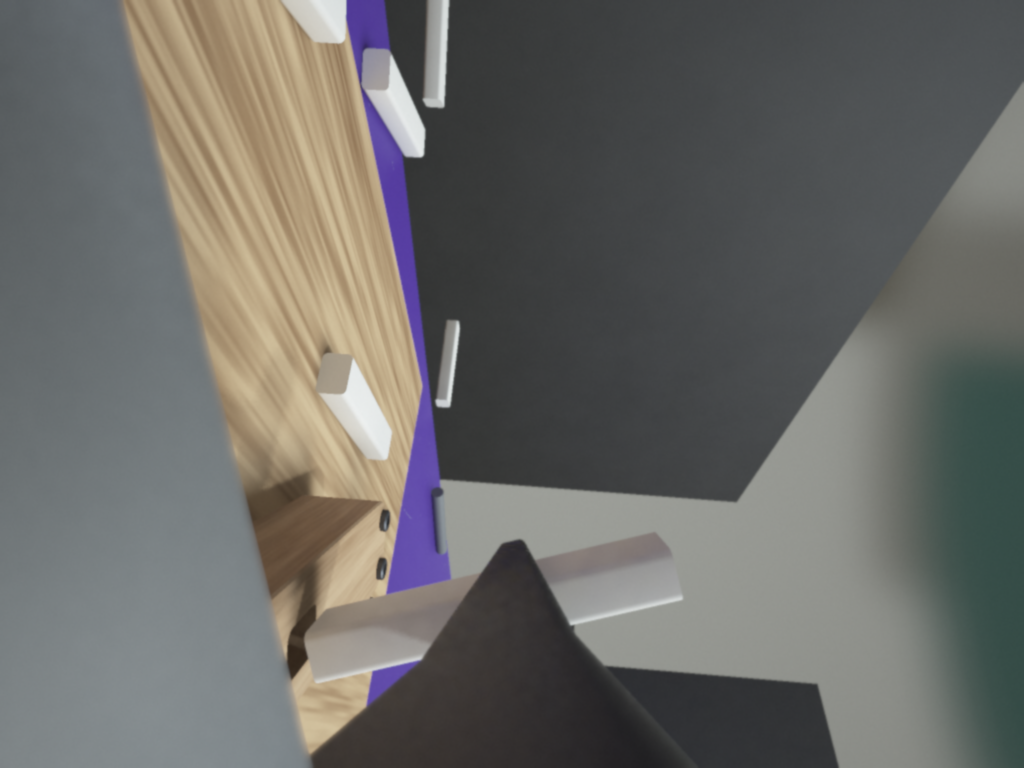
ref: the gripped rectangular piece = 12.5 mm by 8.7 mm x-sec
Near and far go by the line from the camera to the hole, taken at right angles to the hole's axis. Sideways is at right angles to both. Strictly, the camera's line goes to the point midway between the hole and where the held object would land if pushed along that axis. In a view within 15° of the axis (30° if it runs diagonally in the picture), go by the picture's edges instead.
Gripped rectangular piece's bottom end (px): (322, 643)
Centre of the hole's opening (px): (301, 642)
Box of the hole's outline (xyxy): [284, 600, 317, 690]
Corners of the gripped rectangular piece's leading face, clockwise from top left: (328, 605), (339, 651), (315, 687), (302, 635)
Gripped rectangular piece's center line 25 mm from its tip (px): (460, 611)
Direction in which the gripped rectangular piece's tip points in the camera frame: [-0.97, 0.24, 0.03]
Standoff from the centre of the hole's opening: 3 mm
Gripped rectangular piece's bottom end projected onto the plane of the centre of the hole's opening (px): (303, 642)

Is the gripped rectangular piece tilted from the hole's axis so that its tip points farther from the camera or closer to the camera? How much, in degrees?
8° farther

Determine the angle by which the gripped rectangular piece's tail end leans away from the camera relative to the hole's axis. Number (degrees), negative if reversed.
-8

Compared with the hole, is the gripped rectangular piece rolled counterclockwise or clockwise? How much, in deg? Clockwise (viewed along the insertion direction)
0°

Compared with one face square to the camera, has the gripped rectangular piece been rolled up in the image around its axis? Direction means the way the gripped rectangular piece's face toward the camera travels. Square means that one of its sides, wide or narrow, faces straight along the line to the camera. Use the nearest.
No

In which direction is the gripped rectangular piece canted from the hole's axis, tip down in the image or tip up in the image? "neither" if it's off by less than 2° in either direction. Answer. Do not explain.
Down

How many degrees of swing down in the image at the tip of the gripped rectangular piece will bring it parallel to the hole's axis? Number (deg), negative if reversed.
-16

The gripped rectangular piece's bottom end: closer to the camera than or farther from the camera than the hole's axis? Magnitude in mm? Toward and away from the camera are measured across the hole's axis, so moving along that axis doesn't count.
1 mm farther
